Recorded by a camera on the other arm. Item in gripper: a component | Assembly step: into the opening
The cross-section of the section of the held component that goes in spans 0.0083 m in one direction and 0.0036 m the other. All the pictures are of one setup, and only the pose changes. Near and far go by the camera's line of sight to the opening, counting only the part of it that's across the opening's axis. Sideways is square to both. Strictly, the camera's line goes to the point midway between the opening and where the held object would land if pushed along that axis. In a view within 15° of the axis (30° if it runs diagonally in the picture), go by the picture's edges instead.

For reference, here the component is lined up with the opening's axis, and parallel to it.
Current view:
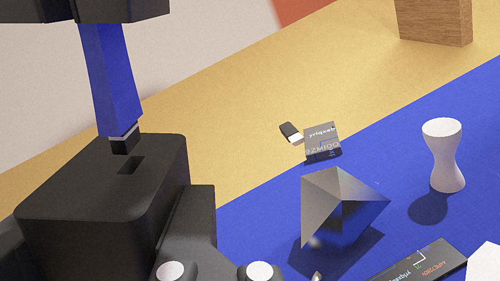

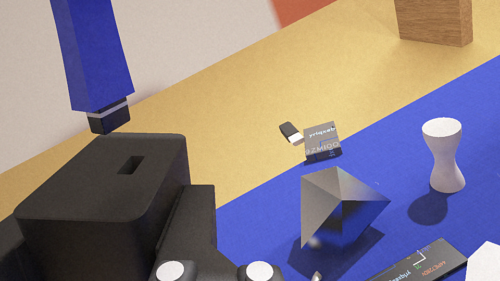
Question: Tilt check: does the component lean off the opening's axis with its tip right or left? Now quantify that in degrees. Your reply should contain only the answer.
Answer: 0°

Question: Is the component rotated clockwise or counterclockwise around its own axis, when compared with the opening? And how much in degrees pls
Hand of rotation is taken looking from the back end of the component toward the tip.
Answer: clockwise, 14°

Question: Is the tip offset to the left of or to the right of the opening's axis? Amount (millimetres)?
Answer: left, 2.2 mm

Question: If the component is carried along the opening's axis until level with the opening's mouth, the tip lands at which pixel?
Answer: (123, 174)

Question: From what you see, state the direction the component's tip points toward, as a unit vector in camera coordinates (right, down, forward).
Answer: [0.01, 0.89, 0.45]

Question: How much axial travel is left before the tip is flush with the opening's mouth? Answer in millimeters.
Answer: 12.4 mm

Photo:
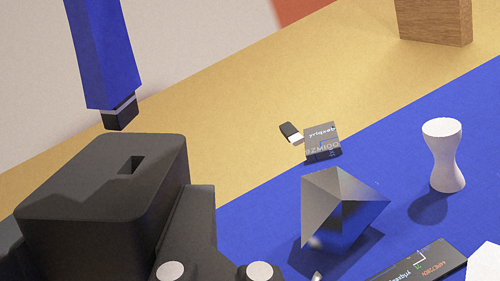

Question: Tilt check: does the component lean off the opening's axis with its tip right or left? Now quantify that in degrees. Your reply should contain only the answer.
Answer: right, 1°

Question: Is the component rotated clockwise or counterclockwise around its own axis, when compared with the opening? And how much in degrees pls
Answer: clockwise, 5°

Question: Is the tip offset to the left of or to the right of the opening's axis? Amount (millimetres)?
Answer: right, 0.2 mm

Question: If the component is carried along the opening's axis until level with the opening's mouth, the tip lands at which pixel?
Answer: (134, 174)

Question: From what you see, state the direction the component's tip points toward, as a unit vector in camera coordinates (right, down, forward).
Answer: [-0.01, 0.85, 0.53]

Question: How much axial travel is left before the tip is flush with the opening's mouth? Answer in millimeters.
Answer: 13.7 mm

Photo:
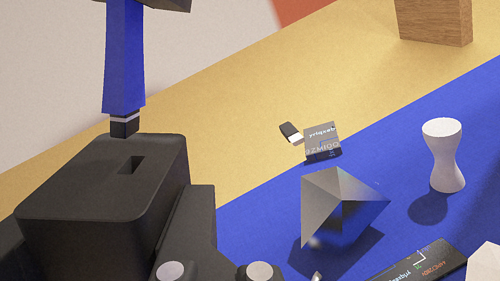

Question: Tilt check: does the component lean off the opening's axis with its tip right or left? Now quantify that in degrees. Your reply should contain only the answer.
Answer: left, 11°

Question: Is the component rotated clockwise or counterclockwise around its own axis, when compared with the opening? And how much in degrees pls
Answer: counterclockwise, 2°

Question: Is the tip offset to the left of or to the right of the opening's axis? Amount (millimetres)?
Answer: right, 0.1 mm

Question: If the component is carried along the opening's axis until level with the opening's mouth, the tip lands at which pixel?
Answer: (132, 164)

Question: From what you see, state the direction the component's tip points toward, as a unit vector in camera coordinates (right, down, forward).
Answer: [-0.12, 0.96, 0.27]

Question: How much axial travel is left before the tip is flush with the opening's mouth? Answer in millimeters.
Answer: 8.5 mm

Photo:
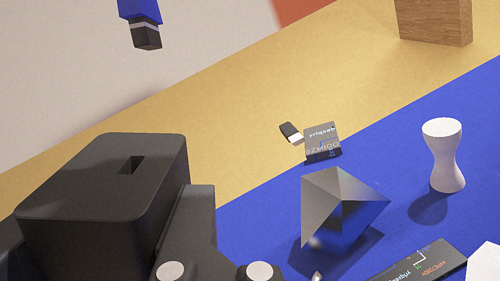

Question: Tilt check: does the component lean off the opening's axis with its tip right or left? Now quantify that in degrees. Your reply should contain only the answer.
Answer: right, 3°

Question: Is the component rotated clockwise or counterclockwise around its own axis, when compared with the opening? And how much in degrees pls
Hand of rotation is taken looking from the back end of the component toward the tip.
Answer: counterclockwise, 1°

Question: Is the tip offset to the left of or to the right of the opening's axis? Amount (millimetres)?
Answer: right, 8.6 mm

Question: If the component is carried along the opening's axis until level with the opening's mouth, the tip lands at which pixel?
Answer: (164, 150)

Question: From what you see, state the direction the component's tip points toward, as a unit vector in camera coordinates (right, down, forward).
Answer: [0.16, 0.97, 0.19]

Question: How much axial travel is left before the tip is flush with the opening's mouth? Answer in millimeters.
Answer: 26.9 mm

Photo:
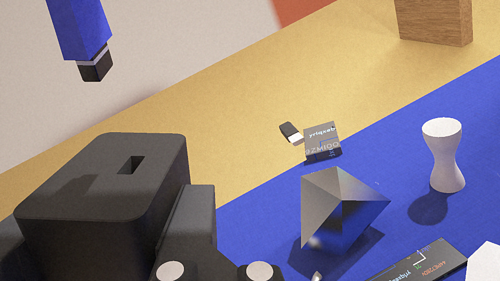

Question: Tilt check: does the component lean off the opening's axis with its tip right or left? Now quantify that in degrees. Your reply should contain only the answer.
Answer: right, 4°

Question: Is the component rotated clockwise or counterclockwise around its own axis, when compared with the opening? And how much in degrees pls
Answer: counterclockwise, 4°

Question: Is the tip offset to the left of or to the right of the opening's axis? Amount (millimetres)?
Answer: left, 2.4 mm

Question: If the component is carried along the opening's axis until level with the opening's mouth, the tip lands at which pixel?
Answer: (120, 161)

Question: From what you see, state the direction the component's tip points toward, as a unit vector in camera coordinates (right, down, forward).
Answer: [-0.02, 0.77, 0.64]

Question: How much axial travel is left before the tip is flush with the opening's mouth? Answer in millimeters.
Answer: 22.7 mm

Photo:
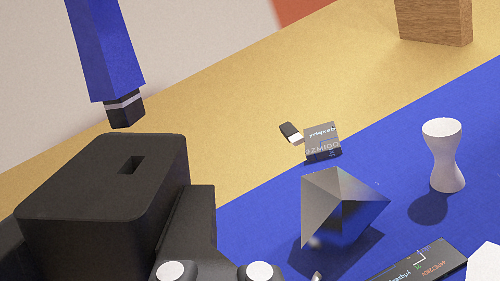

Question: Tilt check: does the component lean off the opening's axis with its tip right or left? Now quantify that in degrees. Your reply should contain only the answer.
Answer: right, 5°

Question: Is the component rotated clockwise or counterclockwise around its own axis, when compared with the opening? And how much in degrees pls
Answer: 0°

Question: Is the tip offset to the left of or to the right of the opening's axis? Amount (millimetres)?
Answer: right, 1.5 mm

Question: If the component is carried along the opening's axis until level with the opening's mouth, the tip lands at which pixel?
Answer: (143, 185)

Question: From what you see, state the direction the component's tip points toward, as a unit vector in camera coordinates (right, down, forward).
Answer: [0.14, 0.92, 0.36]

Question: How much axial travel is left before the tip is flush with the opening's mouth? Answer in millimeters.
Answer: 15.4 mm
